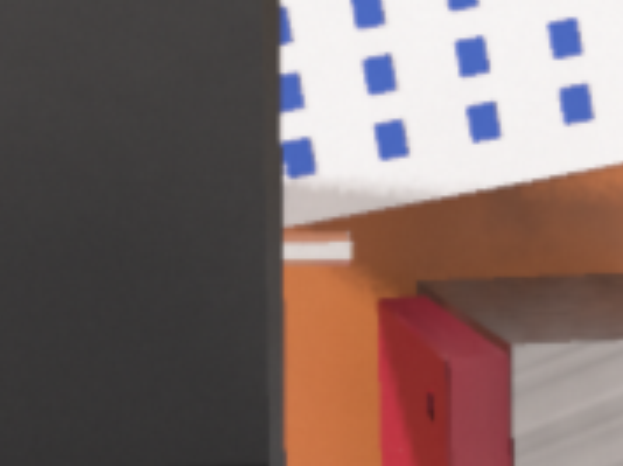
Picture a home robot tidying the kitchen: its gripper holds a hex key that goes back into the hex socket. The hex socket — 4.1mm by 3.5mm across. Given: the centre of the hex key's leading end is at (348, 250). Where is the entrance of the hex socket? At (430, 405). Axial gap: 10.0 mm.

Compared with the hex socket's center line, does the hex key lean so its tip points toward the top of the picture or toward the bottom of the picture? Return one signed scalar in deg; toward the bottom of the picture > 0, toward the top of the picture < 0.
2.0
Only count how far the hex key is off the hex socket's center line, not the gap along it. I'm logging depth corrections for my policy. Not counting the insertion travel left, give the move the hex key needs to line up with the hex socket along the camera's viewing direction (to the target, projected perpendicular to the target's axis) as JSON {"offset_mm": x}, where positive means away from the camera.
{"offset_mm": 10.5}
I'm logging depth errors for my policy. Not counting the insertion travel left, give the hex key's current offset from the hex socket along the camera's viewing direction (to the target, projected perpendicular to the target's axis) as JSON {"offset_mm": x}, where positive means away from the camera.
{"offset_mm": -10.5}
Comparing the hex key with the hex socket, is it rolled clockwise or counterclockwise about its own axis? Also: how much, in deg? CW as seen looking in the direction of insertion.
Can't tell exactly from this view: somewhere between 40.0° clockwise and 9.0° counterclockwise. A closer look or another angle would help.
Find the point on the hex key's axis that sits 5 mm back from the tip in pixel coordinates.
(303, 250)
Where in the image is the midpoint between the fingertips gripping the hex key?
(69, 234)
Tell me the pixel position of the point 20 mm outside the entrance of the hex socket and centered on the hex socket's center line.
(256, 411)
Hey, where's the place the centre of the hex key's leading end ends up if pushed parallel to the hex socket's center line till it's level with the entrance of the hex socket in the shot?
(441, 246)
